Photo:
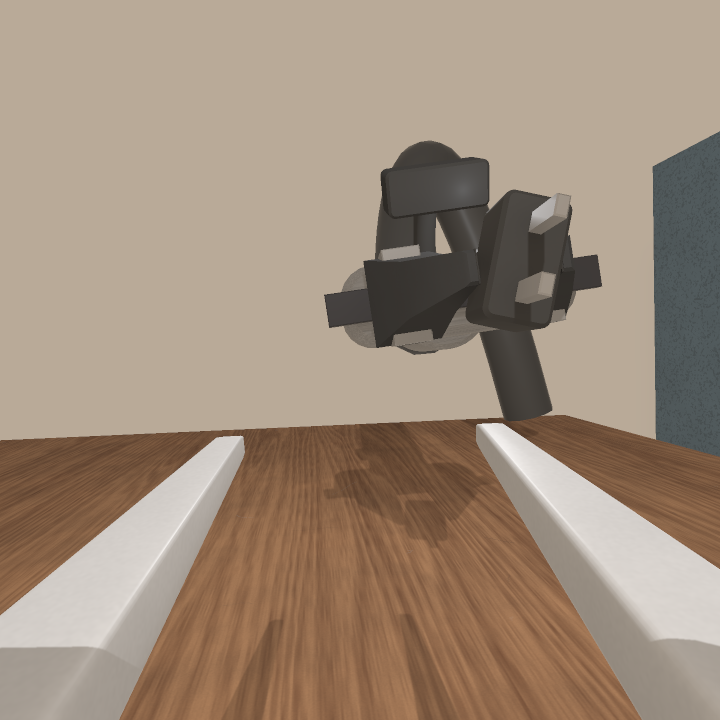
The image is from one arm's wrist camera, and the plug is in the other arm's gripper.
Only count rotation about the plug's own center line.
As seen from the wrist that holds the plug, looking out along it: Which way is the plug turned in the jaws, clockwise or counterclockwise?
counterclockwise
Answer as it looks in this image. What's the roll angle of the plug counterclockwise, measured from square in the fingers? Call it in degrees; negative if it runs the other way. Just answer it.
-20
